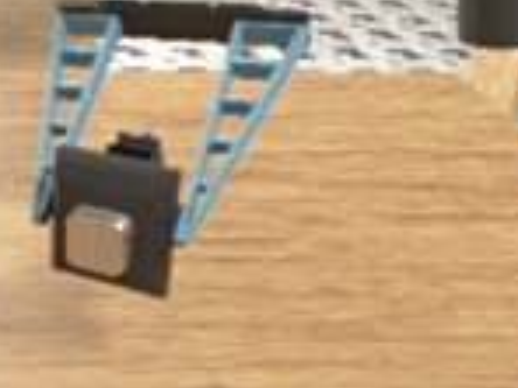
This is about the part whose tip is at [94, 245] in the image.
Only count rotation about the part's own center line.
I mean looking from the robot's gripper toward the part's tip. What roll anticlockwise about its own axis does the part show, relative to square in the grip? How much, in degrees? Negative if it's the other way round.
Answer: 5.9

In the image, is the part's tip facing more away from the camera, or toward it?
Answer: Toward
